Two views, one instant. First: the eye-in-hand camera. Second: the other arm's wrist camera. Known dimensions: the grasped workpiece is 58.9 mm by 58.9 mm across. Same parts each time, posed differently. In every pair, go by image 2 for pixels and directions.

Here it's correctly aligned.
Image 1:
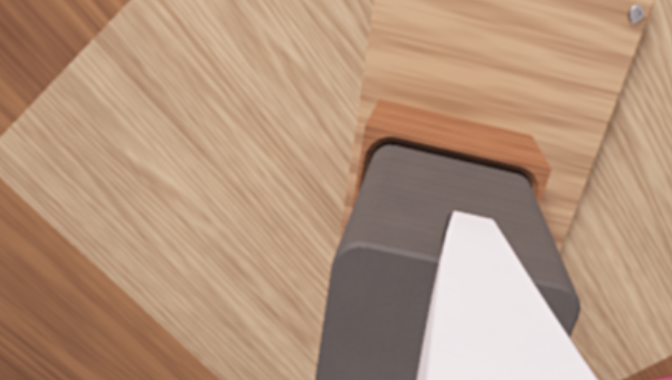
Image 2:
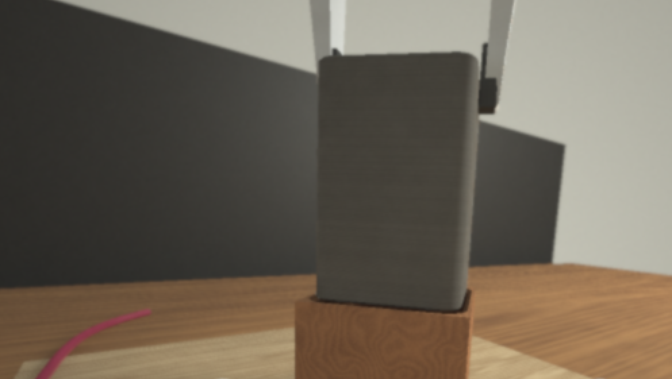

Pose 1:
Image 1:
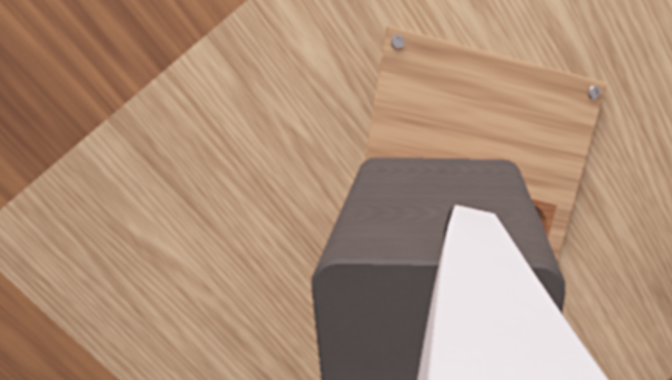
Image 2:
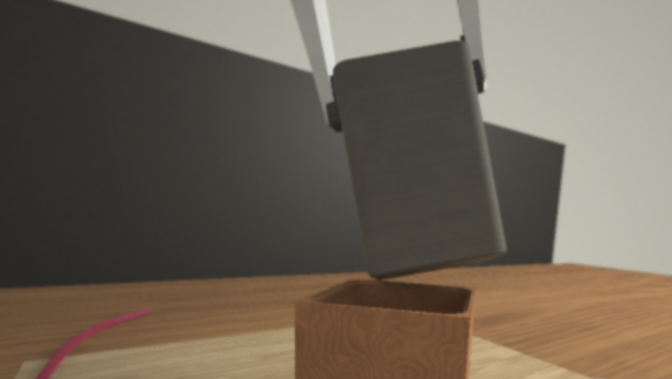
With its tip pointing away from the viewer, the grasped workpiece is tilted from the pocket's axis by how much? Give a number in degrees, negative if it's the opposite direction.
-10
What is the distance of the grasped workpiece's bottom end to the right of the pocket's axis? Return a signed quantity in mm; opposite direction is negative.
15.9
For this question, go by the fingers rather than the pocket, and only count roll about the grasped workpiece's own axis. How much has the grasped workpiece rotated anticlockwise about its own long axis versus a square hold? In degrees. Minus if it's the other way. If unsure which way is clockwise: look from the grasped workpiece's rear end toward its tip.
12
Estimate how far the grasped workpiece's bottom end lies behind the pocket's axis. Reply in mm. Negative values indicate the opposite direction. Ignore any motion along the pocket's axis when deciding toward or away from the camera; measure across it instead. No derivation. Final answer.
11.6
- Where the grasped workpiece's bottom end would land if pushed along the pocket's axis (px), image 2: (433, 290)
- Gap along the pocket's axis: 10.8 mm

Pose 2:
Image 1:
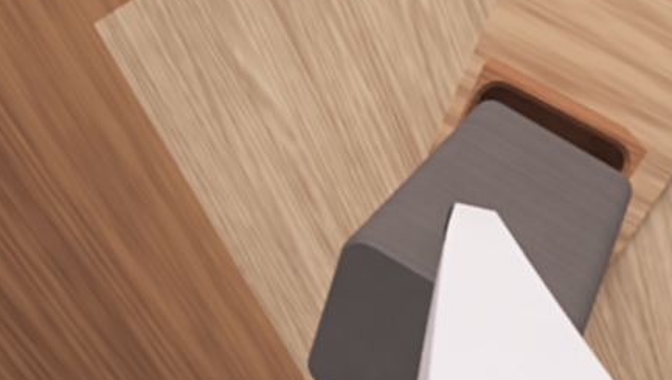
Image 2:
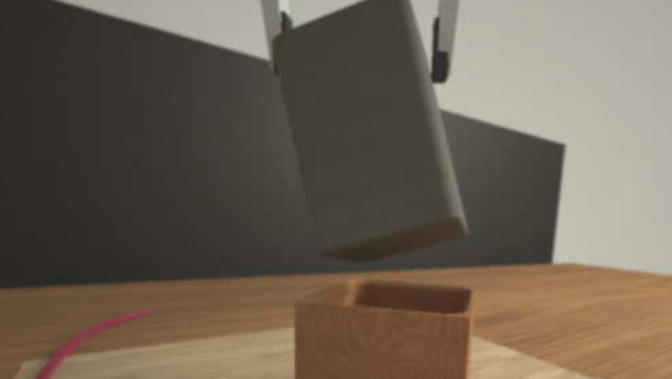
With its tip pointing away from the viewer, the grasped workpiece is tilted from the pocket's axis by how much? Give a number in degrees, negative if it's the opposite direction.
-12
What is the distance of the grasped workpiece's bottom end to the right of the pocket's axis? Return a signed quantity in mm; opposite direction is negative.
-0.1
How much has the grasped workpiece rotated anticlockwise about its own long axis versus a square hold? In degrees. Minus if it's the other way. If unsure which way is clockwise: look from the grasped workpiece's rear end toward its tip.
-13
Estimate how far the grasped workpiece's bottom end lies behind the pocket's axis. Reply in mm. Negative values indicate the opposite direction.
-0.1
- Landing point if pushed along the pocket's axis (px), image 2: (398, 293)
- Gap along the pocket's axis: 21.8 mm

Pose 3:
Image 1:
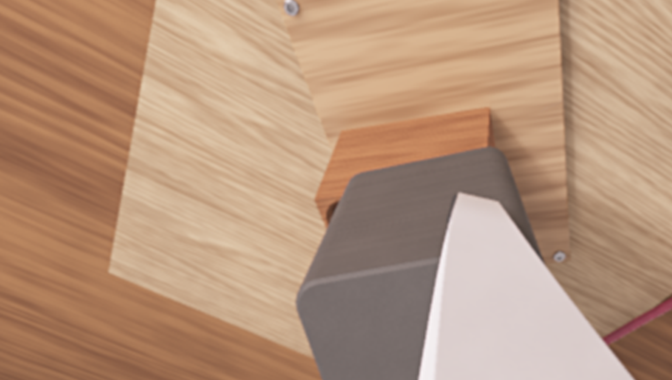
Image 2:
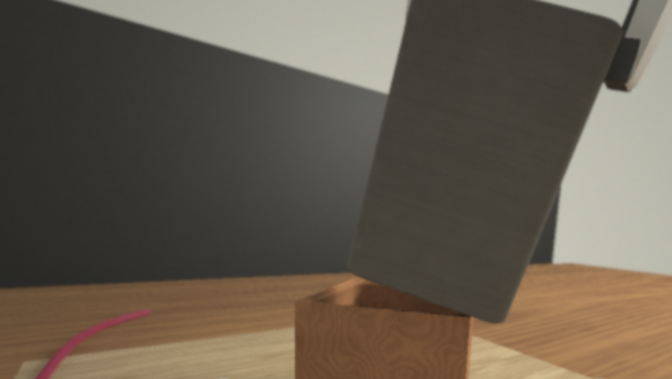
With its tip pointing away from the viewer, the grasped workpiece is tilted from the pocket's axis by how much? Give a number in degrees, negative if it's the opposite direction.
11
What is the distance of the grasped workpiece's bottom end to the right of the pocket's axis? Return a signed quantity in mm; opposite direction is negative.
14.8
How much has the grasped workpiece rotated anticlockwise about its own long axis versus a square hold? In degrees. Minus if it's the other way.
24
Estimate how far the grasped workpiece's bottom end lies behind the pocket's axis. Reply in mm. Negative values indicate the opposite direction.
-16.5
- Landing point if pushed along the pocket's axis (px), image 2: (432, 302)
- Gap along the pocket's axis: 10.7 mm
